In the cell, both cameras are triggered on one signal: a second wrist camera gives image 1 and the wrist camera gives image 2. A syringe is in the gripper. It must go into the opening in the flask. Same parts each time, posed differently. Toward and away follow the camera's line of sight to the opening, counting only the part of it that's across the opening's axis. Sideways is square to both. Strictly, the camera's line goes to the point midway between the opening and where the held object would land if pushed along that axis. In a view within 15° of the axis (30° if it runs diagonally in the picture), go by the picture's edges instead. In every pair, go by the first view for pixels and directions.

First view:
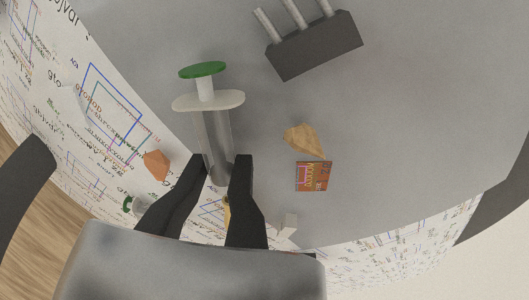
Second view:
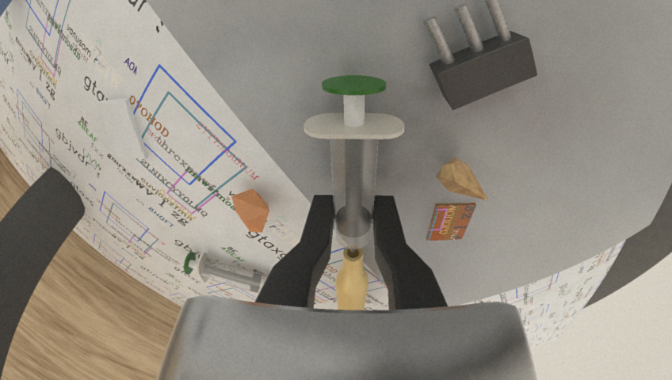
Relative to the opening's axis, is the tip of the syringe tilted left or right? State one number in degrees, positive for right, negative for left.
-1.8
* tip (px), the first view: (229, 196)
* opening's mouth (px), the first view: (229, 199)
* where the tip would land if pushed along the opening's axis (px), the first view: (229, 197)
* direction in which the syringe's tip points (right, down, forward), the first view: [0.04, 0.78, 0.62]

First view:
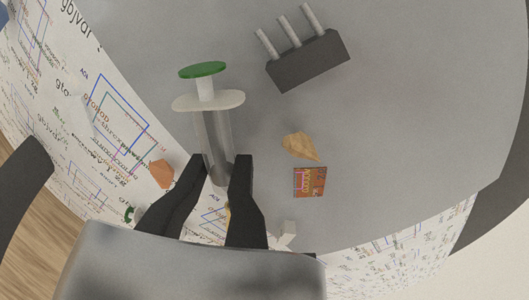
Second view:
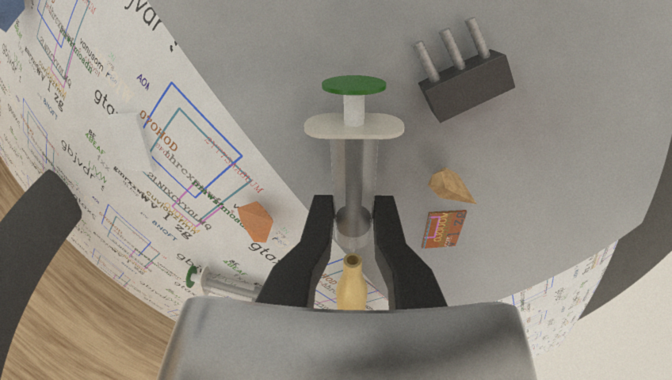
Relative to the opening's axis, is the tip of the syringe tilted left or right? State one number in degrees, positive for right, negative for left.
0.0
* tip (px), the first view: (229, 196)
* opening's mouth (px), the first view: (231, 204)
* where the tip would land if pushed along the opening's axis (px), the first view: (231, 204)
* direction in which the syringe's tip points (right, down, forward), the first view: [0.04, 0.78, 0.62]

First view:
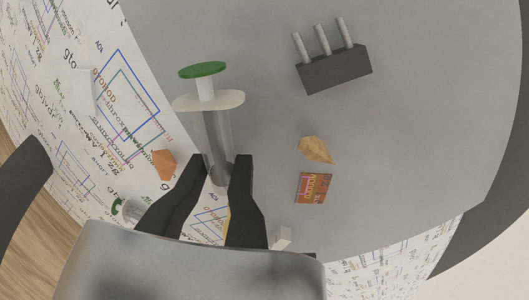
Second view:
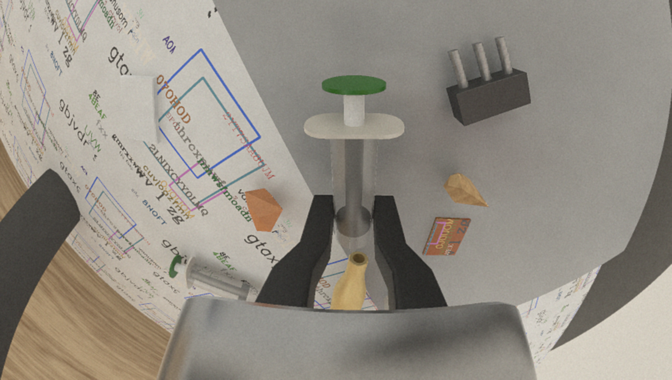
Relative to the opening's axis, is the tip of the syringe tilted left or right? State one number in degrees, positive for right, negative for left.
8.2
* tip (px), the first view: (229, 196)
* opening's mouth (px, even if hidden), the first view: (234, 203)
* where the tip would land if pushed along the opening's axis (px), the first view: (229, 202)
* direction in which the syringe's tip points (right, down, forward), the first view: [0.04, 0.78, 0.62]
